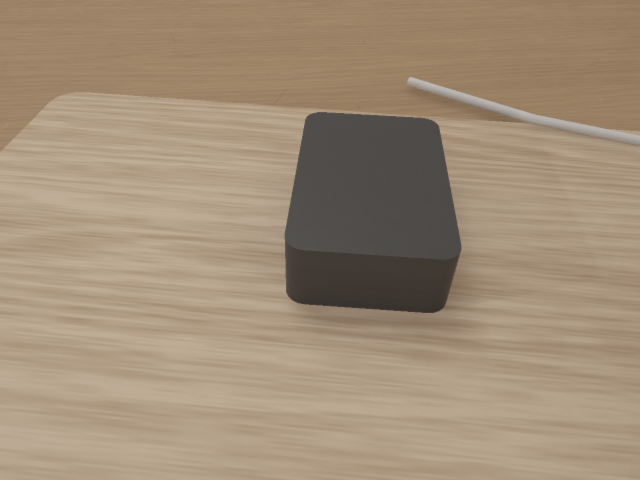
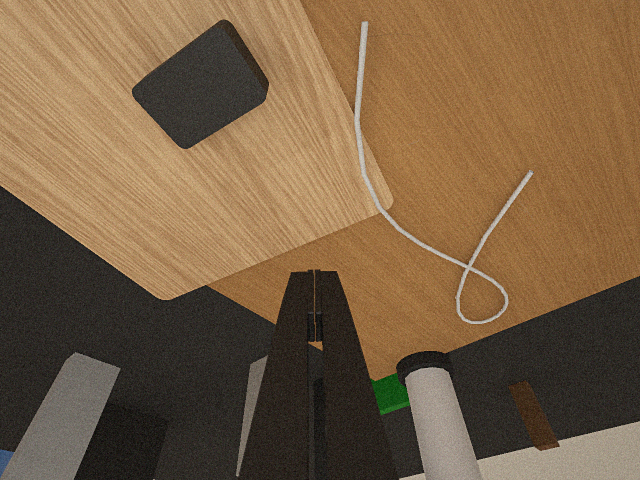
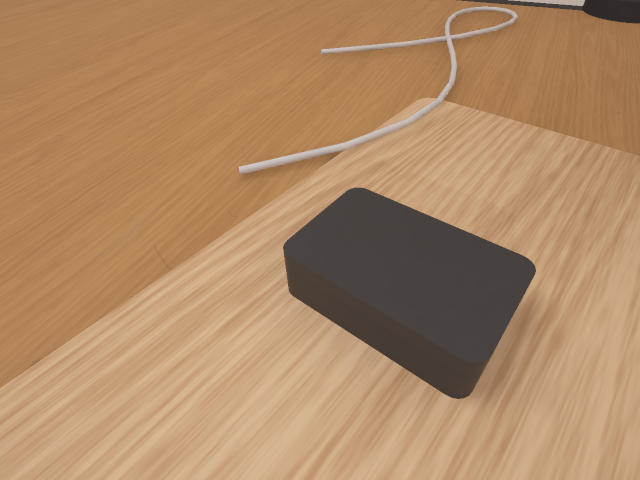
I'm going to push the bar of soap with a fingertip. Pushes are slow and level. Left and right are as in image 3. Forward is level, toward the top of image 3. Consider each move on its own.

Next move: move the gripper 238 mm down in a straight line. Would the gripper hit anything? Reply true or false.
true

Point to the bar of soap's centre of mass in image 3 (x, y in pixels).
(400, 277)

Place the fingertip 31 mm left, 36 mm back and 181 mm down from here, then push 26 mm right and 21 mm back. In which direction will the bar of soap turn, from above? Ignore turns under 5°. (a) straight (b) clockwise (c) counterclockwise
a

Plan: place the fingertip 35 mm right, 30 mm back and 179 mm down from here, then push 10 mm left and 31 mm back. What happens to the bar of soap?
It slides along with almost no turn.

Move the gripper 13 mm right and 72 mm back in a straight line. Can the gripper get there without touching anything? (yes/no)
yes

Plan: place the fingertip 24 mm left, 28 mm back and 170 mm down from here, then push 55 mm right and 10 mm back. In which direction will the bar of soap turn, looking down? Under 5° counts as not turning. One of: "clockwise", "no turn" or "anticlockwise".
clockwise

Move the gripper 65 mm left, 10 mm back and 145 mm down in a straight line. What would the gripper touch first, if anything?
Nothing

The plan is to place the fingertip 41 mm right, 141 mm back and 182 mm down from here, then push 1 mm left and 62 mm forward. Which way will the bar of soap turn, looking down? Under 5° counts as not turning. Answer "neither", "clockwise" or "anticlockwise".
anticlockwise

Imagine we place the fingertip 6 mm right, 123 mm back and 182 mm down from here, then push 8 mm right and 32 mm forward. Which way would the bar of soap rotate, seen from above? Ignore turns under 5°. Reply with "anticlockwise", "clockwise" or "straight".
straight

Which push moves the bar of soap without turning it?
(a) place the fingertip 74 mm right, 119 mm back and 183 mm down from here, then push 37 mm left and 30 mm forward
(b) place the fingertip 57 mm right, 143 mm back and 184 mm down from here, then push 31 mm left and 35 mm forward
(a)

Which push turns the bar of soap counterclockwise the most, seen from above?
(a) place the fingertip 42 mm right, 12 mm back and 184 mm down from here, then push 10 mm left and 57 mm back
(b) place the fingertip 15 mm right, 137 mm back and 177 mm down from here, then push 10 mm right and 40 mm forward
(b)
